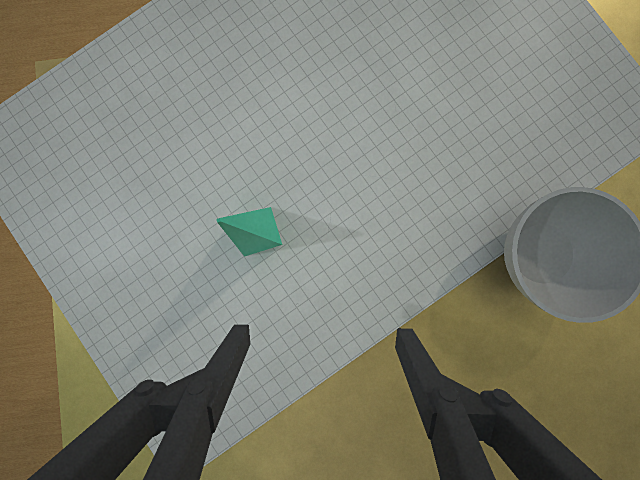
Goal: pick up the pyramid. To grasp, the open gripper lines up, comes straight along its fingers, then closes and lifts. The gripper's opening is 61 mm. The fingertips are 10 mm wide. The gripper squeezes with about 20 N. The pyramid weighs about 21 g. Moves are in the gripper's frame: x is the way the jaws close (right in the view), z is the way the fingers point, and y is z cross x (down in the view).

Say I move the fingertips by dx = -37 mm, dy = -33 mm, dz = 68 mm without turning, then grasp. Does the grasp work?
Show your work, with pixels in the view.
Open fingertips: (217, 219) and (314, 220)
Their height above the table: 34 mm
Way in: clear.
The fingers overlap it by 34 mm from their tips.
Width at the pads: 17 mm
Once gripped, the pads press on it about 10° from head-on.
Weight: about 21 g
Center of mass: (250, 229)
The pads can hold that.
Answer: Yes
